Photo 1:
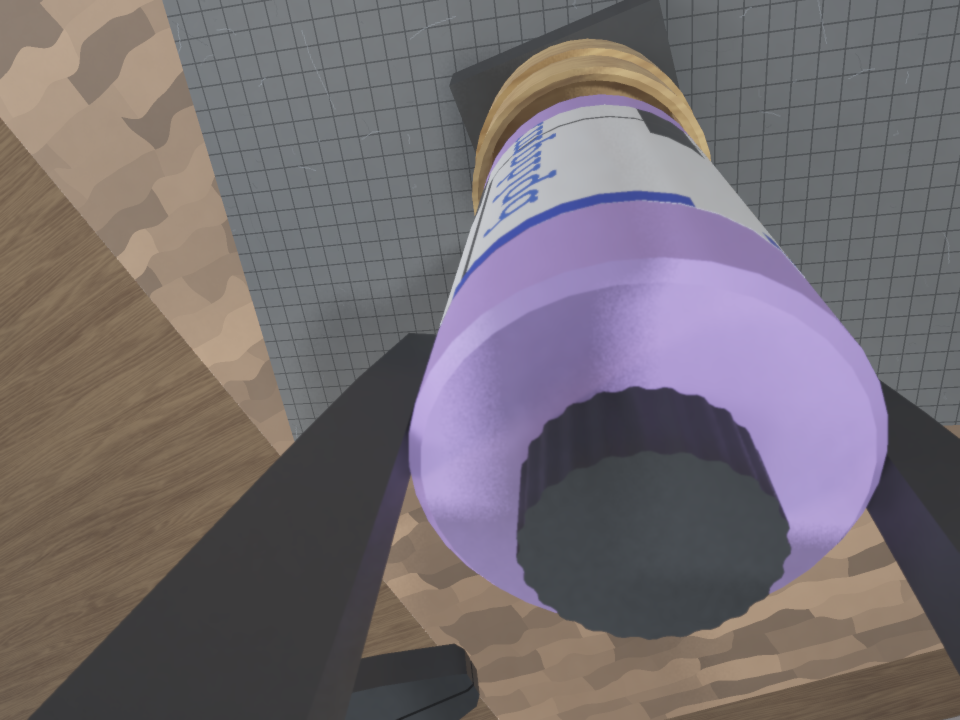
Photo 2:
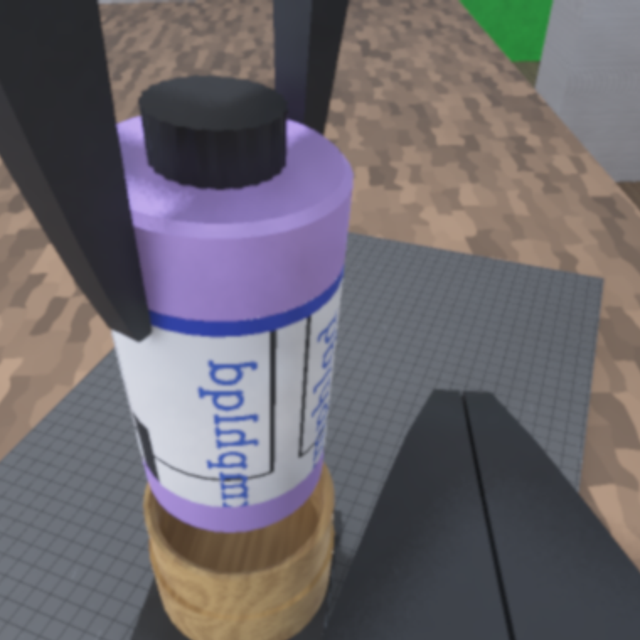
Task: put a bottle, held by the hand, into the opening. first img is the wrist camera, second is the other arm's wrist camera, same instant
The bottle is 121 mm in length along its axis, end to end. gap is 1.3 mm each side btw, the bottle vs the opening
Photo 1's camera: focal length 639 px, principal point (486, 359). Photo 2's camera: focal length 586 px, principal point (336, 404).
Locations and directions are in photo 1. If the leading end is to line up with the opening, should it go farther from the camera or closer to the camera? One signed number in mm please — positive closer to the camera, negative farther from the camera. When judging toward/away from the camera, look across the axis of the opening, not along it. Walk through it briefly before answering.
Photo 1: leading end at (593, 212), opening at (589, 195)
Photo 2: leading end at (236, 460), opening at (241, 492)
Let g be the gap along the axis, d the offset away from photo 1's camera, and s the offset to the right in photo 1
s ≈ 0.3 mm
In photo 1 it looks 4.6 mm out along the axis: 0.3 g + 0.96 d = 4.6
In photo 2 it looks 11.7 mm out along the axis: 0.58 g - 0.34 d + 0.74 s = 11.7
Solving: g = 19.1 mm, d = -1.2 mm
So: -1.2
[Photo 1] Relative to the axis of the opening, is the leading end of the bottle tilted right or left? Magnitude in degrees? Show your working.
Leading end at (593, 212)
50 mm back along its center line: (606, 289)
If it were straight, that would be at (606, 288)
The difference has a component of 0.4 px left
At about 4.88 px/mm, that's 0.4 / 4.88 = 0.1 mm
Its tail end leans asin(0.1 / 50) = 0° that way
So: 0°
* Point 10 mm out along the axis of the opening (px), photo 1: (591, 205)
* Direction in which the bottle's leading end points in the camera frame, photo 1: [0.09, -0.52, 0.85]
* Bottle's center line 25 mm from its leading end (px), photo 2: (233, 412)
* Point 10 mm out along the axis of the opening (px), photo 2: (240, 477)
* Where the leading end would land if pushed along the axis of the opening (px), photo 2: (238, 491)
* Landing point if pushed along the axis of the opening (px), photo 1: (590, 191)
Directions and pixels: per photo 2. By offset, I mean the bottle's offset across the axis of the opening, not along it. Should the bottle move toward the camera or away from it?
toward
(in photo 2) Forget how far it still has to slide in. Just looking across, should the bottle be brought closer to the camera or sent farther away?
closer
